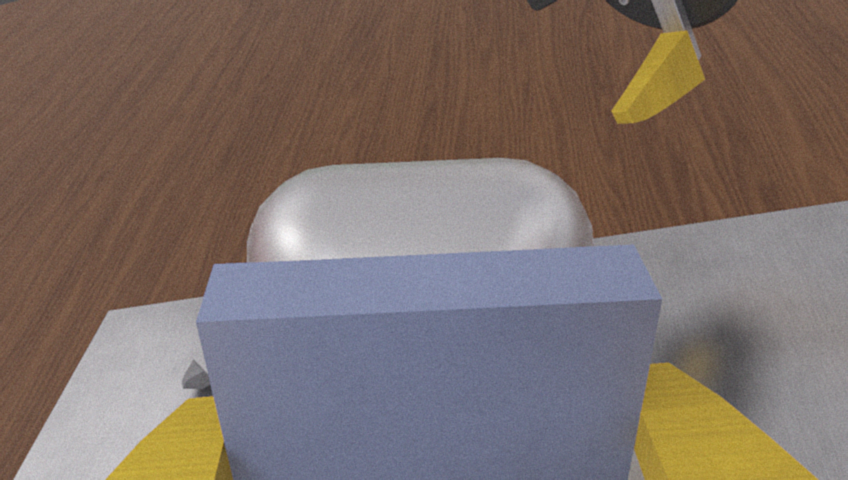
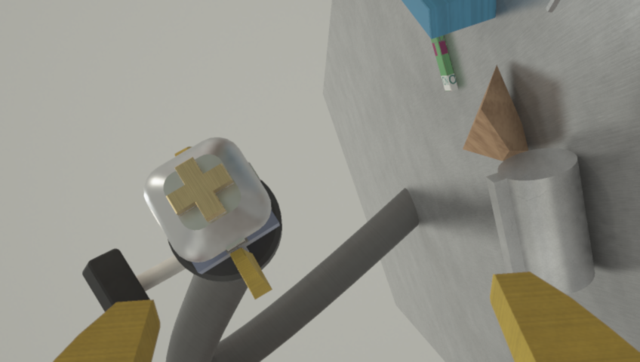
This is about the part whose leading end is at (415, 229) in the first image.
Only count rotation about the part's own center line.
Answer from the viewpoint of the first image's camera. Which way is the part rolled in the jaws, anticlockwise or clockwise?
Clockwise
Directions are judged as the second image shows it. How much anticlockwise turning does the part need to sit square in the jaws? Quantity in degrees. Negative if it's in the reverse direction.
-2
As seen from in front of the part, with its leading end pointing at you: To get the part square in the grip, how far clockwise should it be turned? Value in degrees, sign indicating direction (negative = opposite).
2
